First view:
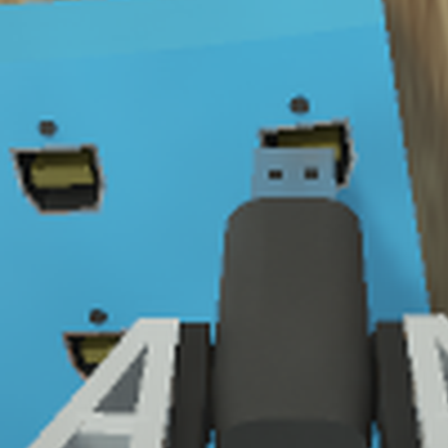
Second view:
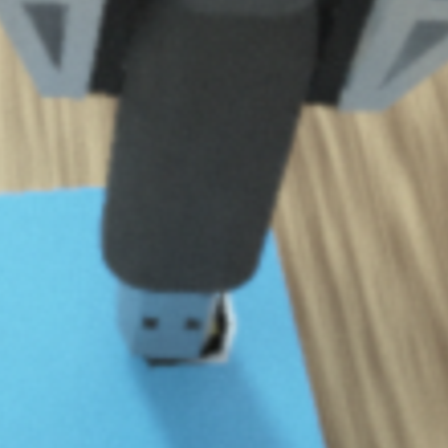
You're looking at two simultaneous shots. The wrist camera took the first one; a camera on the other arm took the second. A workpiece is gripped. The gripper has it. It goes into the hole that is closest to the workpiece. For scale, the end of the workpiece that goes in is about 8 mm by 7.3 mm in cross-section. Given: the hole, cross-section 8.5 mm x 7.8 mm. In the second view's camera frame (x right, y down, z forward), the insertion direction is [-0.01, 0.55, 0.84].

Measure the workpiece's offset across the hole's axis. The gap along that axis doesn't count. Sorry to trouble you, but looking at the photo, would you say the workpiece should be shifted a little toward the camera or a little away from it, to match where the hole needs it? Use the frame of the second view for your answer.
away

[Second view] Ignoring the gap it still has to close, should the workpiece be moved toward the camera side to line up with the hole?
No
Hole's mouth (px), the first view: [309, 158]
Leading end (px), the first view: [293, 175]
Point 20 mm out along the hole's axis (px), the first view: [311, 264]
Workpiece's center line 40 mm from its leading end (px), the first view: [292, 427]
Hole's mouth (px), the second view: [179, 320]
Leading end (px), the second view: [163, 322]
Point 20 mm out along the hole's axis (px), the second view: [209, 183]
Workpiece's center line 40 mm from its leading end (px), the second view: [227, 3]
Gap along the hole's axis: 1.5 mm
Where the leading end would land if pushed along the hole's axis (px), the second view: [161, 332]
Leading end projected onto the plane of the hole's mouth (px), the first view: [293, 168]
